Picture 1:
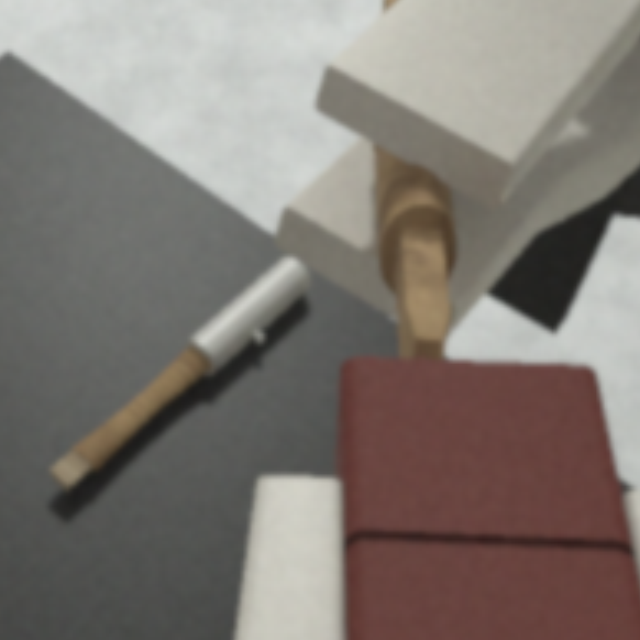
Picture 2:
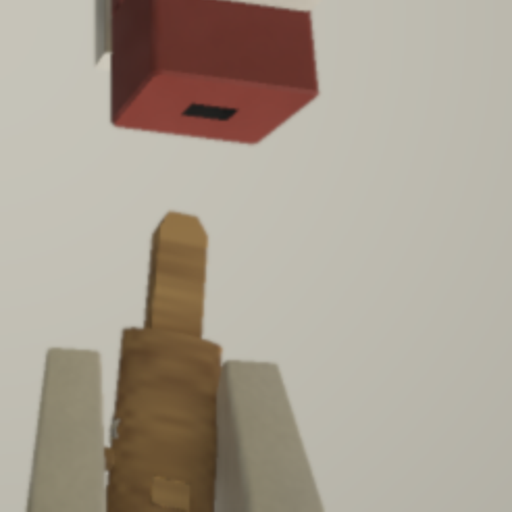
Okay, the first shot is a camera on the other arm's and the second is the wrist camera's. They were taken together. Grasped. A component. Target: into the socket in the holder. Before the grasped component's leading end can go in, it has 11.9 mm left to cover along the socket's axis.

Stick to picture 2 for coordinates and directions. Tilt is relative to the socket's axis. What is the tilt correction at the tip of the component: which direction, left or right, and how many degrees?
Left, 5°
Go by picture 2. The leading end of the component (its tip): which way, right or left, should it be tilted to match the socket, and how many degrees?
Left, 5°
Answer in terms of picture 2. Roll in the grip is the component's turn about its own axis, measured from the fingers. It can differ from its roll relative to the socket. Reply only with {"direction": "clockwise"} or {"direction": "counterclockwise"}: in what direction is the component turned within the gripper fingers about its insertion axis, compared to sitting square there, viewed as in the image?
{"direction": "clockwise"}
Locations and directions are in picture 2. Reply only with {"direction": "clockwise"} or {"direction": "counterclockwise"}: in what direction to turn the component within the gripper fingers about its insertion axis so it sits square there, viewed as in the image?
{"direction": "counterclockwise"}
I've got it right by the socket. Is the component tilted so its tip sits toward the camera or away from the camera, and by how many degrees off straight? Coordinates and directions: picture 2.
Tip away from the camera, 3°
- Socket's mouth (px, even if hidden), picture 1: [457, 451]
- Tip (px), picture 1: [426, 355]
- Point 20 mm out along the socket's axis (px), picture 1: [437, 251]
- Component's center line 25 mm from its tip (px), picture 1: [411, 173]
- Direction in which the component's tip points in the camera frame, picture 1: [-0.08, 0.46, -0.89]
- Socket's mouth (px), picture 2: [209, 112]
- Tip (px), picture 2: [181, 216]
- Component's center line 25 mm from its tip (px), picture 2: [162, 470]
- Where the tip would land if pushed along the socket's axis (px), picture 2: [178, 112]
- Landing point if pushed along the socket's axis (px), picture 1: [437, 482]
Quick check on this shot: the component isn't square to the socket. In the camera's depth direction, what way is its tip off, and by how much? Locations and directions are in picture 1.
Toward the camera, 6°
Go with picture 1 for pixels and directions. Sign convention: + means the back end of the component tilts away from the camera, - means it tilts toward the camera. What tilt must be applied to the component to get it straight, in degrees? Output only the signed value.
-6
